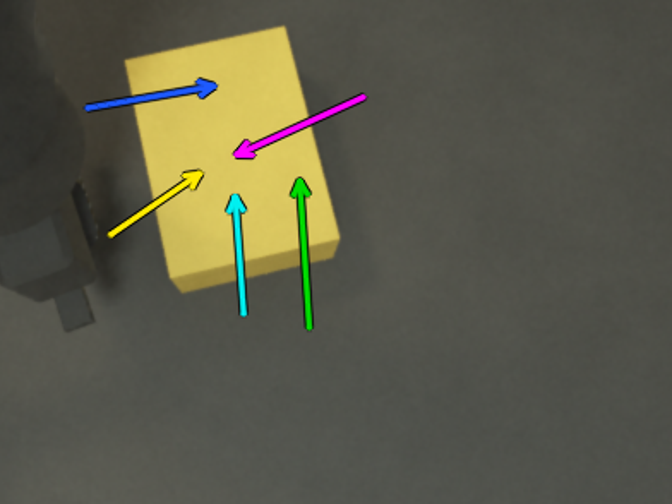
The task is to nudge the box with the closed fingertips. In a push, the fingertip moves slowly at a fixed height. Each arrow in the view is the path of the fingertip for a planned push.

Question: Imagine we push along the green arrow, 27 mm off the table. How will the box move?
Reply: It slides, and turns counterclockwise by about 25° (seen from above).
